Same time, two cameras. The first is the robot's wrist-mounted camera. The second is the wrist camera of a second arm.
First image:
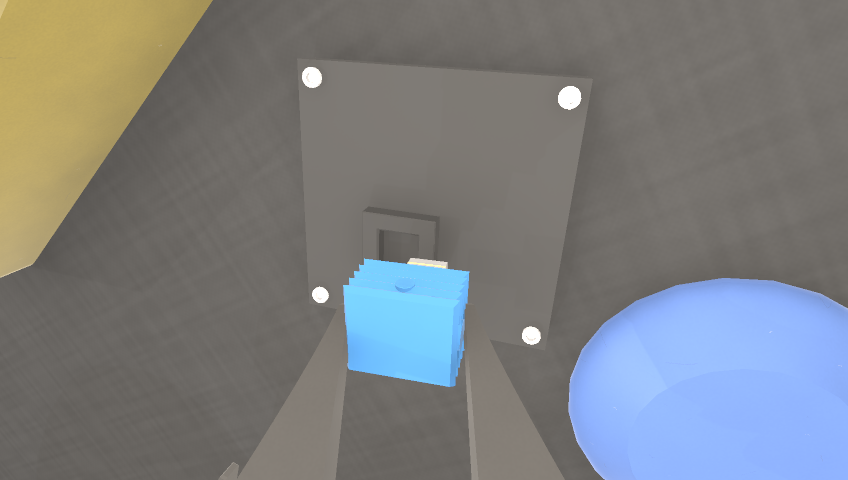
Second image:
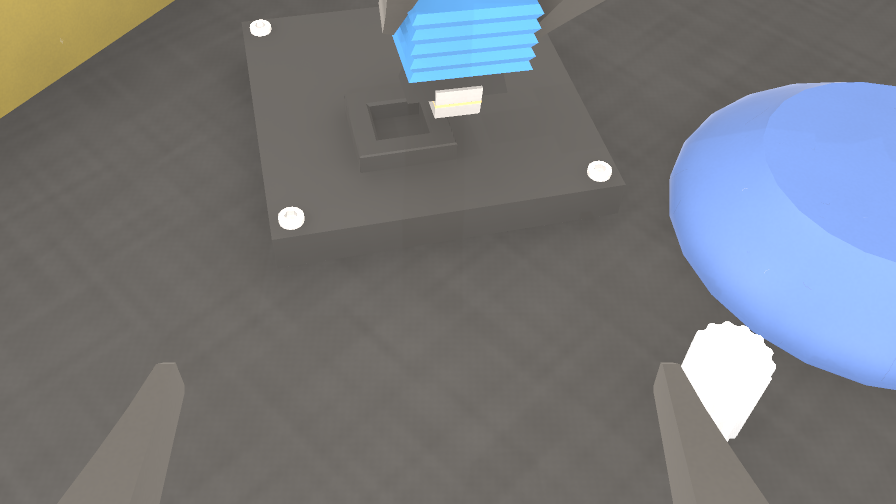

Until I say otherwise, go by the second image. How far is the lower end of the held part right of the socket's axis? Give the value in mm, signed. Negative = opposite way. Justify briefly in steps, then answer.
Tip at x=450, y=101, socket at x=399, y=117
Gap along the axis ≈ 6.4 mm
Pushed straight in, it lands at x=450, y=119
Its miss has a component of 51.1 px right
Scale that way ≈ 3.69 px/mm
Offset = 51.1 / 3.69 = 13.8 mm
So: 13.8
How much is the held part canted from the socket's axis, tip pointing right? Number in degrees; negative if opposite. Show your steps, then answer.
Tip at x=450, y=101
30 mm back along its center line: x=461, y=4
If it were straight, that would be at x=455, y=2
The difference has a component of 6.5 px right
At about 4.21 px/mm, that's 6.5 / 4.21 = 1.5 mm
Its tail end leans asin(1.5 / 30) = 3° that way, so its tip points left
So: -3
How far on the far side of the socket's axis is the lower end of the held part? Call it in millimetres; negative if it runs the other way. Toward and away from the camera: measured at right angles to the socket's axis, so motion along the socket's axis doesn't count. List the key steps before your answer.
The second image: tip at x=450, y=101, socket at x=399, y=117
The first image: tip at x=429, y=275, socket at x=397, y=252
Let g be the gap along the axis, d the offset away from the second image's camera, and s the offset to the right in the second image
s ≈ 13.8 mm
In the second image it looks 4.2 mm out along the axis: 0.76 g + 0.65 d - 0.03 s = 4.2
In the first image it looks -0.7 mm out along the axis: 0.5 g - 0.81 d - 0.32 s = -0.7
Solving: g = 6.5 mm, d = -0.5 mm
So: -0.5
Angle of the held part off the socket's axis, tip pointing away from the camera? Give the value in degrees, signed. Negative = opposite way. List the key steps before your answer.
If it were straight, the held part would be seen about 50° from end-on
It's seen about 50° from end-on
Its tail end leans 50 - 50 = 0°
So: 0
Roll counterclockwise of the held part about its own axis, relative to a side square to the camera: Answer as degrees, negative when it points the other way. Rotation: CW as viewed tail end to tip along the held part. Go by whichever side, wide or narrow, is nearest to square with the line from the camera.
19
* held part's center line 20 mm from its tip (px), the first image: x=414, y=306
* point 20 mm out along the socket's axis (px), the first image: x=376, y=277
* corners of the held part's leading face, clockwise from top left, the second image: x=424, y=89, x=466, y=84, x=477, y=113, x=435, y=118
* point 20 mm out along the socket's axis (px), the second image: x=397, y=57
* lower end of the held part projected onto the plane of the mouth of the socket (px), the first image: x=433, y=267
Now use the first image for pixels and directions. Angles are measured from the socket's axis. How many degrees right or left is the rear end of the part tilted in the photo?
3° right.
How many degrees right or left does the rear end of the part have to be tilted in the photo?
3° left.
